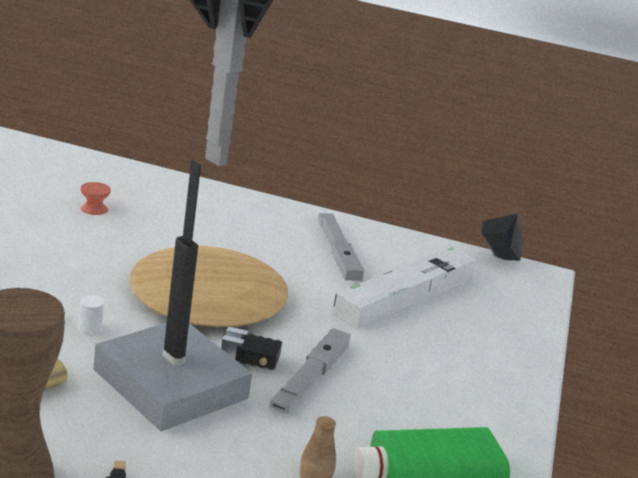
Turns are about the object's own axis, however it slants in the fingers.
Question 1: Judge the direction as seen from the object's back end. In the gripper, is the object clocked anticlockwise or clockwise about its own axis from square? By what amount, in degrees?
clockwise, 28.3 degrees
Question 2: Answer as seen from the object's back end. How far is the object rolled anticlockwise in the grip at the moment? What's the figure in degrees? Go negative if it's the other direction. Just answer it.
-28.3
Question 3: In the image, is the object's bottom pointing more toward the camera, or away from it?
away
